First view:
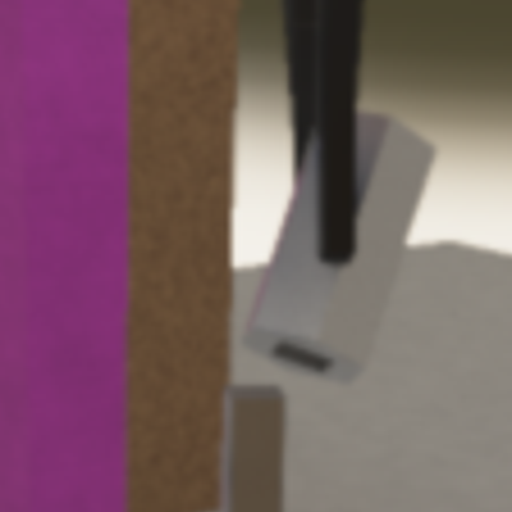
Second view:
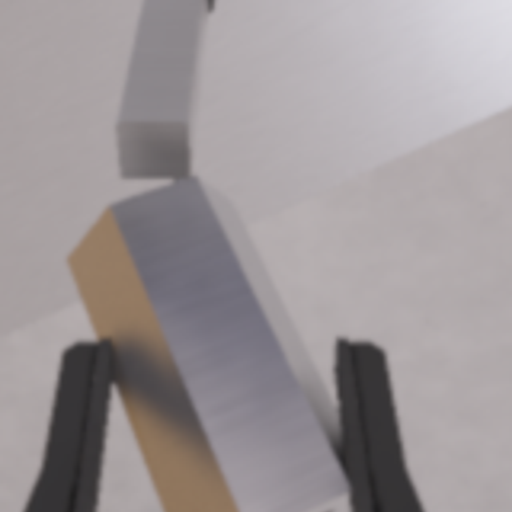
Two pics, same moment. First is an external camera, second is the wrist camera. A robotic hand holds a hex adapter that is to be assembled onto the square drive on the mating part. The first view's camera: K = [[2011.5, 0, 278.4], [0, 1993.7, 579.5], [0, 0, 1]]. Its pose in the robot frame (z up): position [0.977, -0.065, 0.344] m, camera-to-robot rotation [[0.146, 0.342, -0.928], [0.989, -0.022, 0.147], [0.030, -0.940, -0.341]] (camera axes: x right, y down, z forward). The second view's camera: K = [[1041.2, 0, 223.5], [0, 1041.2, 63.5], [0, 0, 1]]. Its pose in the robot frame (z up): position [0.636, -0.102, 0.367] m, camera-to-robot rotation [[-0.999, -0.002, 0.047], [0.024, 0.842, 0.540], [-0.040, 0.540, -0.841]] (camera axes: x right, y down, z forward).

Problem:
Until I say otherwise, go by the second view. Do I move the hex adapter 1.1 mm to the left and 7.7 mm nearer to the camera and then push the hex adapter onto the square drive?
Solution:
No. Tilt the hex adapter's rear end 29 degrees to the left and 18 degrees nearer to the camera, pivoting on its leading end. Twist it 2 degrees anticlockwise, as seen from its rear end. Then make that move, and guide it straight on.
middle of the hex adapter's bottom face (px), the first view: (302, 357)
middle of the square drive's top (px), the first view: (254, 392)
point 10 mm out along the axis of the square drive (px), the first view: (256, 334)
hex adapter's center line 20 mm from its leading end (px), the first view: (337, 249)
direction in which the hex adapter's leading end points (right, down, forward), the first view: [-0.31, 0.94, -0.17]
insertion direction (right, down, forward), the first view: [-0.03, 0.94, 0.34]
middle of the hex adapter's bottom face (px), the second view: (150, 227)
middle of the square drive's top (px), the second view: (153, 151)
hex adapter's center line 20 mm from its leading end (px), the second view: (211, 365)
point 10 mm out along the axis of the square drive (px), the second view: (145, 201)
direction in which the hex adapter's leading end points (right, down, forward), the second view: [-0.41, -0.74, 0.53]
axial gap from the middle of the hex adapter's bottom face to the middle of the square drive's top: 6.1 mm
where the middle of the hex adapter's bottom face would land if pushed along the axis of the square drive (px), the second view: (154, 197)
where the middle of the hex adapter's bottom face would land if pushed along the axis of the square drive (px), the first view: (300, 392)
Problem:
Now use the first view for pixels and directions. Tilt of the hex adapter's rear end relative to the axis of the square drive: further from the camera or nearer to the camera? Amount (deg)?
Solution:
30 degrees further
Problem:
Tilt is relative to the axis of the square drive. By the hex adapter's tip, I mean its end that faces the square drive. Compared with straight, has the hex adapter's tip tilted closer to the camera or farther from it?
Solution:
Closer to the camera.
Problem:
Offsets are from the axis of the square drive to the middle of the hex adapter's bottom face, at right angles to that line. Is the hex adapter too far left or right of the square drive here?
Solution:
right
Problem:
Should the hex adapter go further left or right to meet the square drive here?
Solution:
left
